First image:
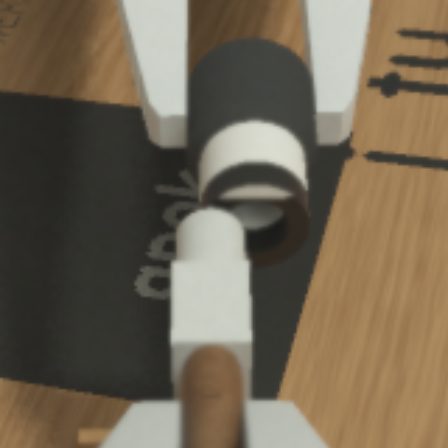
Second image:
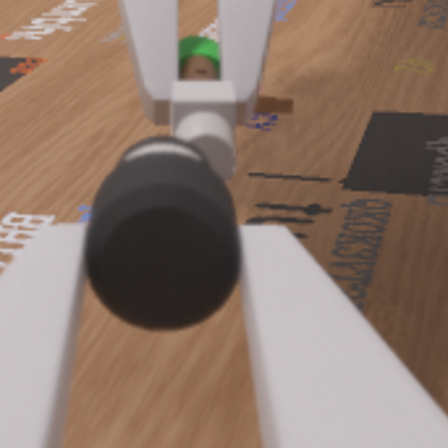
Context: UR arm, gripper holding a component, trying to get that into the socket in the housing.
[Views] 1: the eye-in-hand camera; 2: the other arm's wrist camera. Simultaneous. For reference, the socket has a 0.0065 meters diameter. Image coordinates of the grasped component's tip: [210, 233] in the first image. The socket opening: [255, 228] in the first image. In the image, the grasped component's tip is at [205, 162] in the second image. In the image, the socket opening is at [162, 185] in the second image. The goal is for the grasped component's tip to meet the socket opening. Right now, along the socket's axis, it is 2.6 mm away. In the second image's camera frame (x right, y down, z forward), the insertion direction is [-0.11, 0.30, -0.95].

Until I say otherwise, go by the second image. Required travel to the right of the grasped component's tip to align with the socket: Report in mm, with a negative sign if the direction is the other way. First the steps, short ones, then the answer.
Leading end at [205, 162], socket at [162, 185]
Gap along the axis ≈ 2.6 mm
Pushed straight in, it lands at [206, 169]
Its miss has a component of 44.5 px to the right
Scale that way ≈ 10.05 px/mm
Offset = 44.5 / 10.05 = 4.4 mm
Answer: -4.4

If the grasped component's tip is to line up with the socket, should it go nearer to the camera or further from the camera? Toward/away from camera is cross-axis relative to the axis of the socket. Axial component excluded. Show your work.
The second image: leading end at [205, 162], socket at [162, 185]
The first image: leading end at [210, 233], socket at [255, 228]
Let g be the gap along the axis, d the offset away from the second image's camera, and s the offset to the right in the second image
s ≈ 4.4 mm
In the second image it looks 2.3 mm out along the axis: 0.28 g - 0.96 d + 0.05 s = 2.3
In the first image it looks 0.3 mm out along the axis: 0.65 g + 0.76 d - 0.09 s = 0.3
Solving: g = 2.7 mm, d = -1.4 mm
Answer: further
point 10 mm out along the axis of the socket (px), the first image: [258, 299]
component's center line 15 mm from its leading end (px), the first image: [211, 345]
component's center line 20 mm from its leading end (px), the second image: [200, 116]
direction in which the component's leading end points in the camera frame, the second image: [-0.11, 0.30, -0.95]
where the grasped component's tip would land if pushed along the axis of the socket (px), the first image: [209, 215]
